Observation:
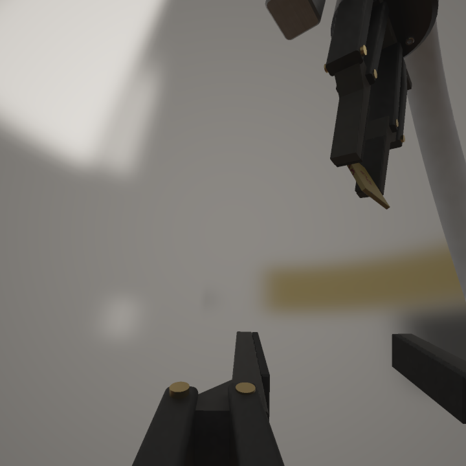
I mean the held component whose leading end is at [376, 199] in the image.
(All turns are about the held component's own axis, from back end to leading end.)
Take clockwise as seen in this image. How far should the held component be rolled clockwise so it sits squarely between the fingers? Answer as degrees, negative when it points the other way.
9.9

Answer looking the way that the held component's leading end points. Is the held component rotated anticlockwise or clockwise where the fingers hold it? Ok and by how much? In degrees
9.9° clockwise
